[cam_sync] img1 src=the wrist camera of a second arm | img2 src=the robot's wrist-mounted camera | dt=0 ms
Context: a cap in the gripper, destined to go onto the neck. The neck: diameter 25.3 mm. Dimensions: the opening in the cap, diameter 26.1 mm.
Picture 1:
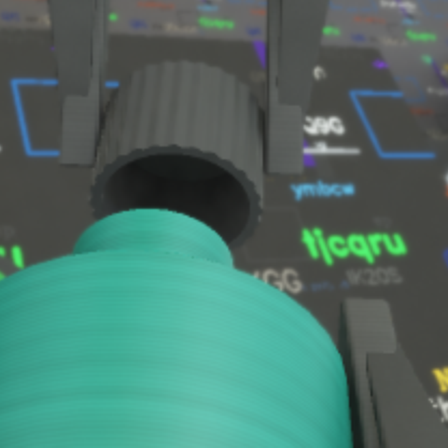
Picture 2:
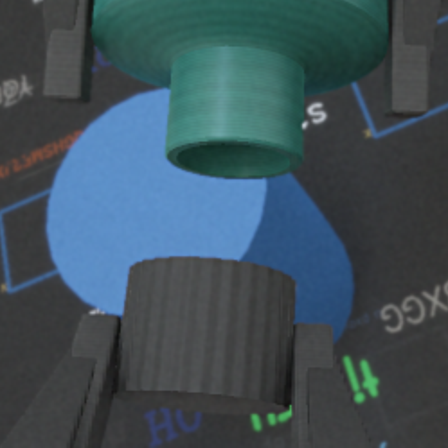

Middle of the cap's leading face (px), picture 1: (175, 206)
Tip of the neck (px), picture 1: (152, 264)
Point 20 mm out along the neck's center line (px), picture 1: (160, 173)
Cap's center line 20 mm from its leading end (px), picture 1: (184, 125)
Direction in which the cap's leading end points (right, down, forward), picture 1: [-0.07, 0.57, -0.82]
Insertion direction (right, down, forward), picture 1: [-0.03, 0.53, -0.85]
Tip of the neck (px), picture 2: (233, 161)
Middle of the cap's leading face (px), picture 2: (212, 277)
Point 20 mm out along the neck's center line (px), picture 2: (227, 272)
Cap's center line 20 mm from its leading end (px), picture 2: (201, 395)
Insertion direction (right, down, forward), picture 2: [0.04, -0.90, 0.43]
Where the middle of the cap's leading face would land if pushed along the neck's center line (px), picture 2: (219, 171)
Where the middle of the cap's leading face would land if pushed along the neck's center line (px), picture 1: (169, 297)

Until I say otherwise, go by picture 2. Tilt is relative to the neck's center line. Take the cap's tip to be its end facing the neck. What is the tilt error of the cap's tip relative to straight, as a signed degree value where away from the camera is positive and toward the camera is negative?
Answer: +3°

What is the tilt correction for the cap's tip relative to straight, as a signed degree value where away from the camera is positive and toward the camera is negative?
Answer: -3°

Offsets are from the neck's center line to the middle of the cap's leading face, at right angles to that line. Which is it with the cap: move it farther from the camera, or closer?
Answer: Move it closer to the camera, 7.5 mm.

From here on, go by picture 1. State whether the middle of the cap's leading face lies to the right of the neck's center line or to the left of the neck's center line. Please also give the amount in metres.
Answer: Right, 0.0031 m

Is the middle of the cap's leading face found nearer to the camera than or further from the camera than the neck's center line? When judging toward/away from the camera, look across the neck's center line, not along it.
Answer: Further

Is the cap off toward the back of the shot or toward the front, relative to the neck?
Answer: Toward the back
